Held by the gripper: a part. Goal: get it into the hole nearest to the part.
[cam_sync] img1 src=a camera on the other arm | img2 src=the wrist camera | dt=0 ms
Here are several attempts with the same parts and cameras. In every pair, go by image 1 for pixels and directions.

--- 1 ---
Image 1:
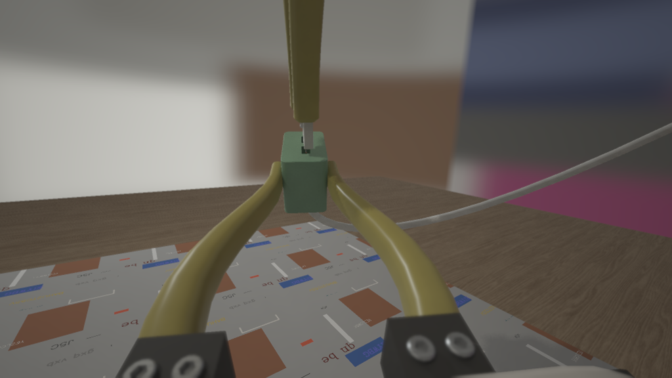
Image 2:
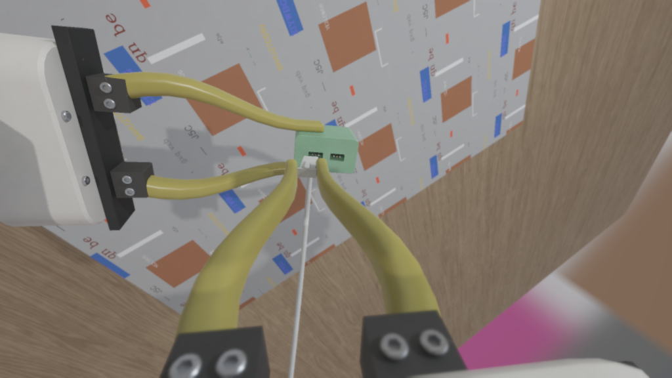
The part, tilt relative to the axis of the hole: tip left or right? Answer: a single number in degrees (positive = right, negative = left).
1
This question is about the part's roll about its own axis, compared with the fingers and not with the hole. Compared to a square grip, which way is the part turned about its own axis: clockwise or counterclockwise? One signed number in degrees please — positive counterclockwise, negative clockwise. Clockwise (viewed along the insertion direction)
-3
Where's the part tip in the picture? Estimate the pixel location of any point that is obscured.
(308, 144)
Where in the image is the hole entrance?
(305, 149)

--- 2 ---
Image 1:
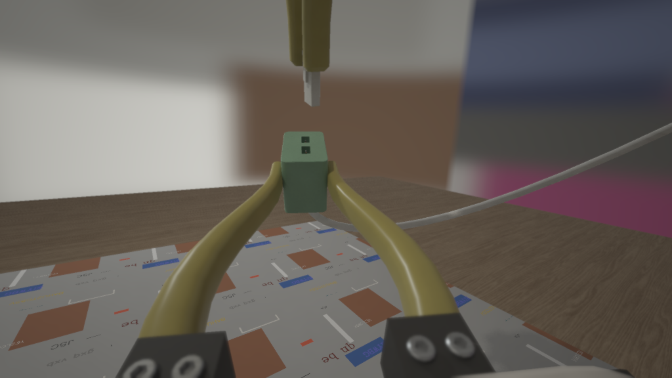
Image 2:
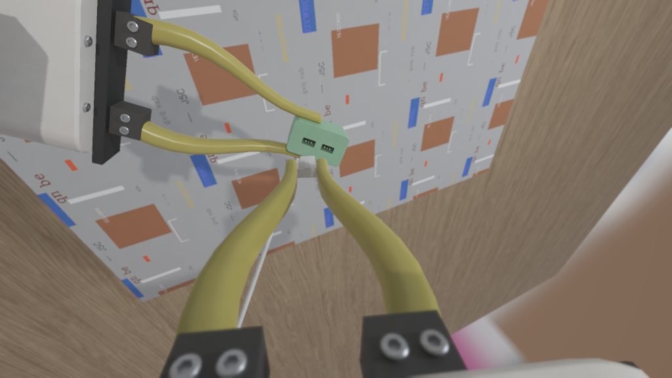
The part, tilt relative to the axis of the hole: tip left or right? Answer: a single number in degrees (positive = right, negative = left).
0
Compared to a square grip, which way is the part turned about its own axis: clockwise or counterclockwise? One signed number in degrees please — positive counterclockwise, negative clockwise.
0
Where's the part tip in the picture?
(312, 103)
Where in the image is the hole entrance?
(305, 149)

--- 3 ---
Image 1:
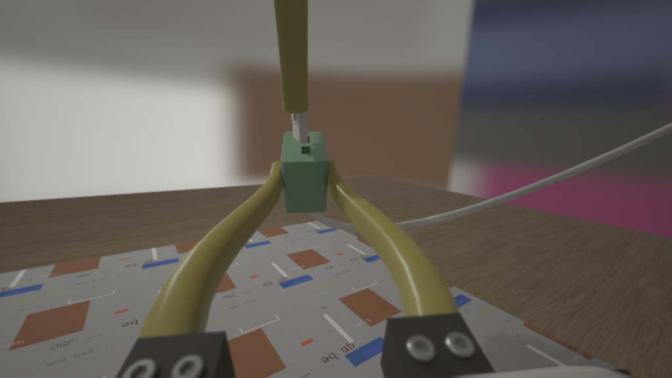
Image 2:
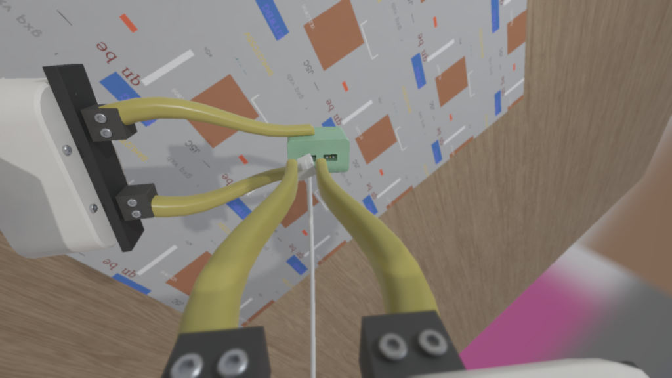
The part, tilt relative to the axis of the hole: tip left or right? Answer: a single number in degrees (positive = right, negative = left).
0
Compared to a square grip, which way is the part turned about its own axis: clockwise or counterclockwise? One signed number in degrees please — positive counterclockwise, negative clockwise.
23
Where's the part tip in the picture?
(300, 139)
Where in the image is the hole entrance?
(305, 149)

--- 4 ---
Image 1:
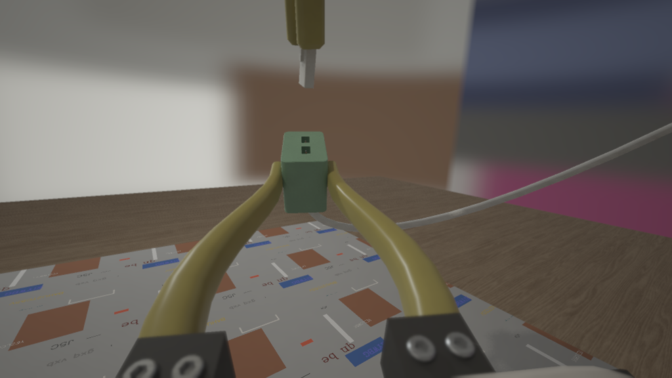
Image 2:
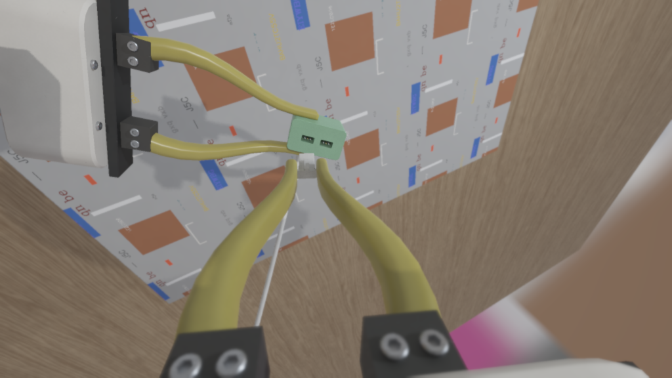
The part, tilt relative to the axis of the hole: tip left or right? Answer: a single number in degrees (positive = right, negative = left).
-5
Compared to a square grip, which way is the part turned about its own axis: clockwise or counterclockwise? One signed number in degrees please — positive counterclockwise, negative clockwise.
0
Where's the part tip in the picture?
(306, 86)
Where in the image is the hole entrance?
(305, 149)

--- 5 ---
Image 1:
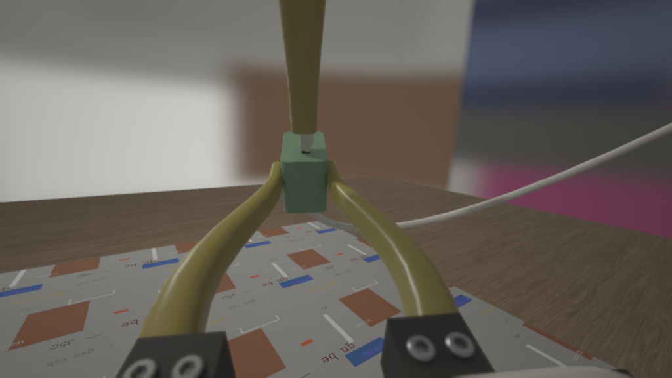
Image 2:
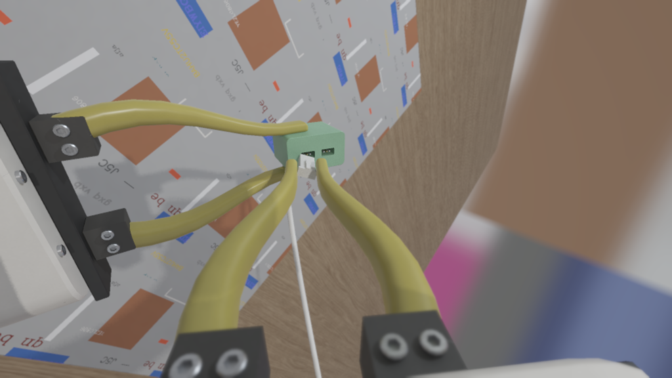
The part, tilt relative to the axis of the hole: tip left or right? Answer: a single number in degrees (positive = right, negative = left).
-1
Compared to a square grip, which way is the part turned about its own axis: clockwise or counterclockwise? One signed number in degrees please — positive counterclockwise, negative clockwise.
-18
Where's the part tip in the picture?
(307, 145)
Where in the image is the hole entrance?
(305, 149)
